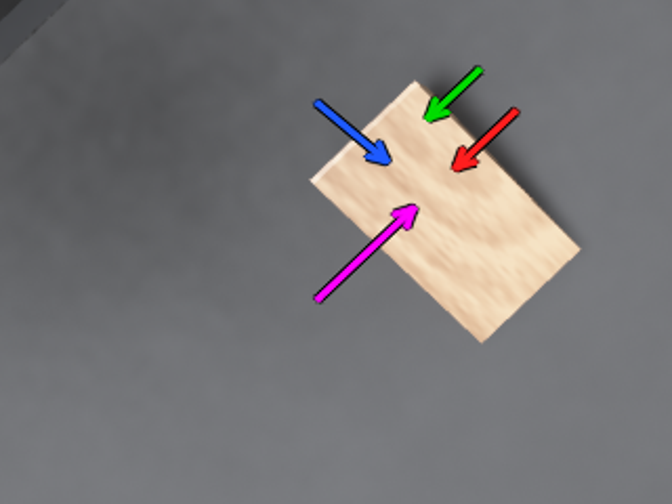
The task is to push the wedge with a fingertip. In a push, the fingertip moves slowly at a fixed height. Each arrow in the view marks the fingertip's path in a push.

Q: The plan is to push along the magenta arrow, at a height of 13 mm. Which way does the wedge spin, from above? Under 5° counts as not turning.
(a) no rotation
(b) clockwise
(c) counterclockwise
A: a
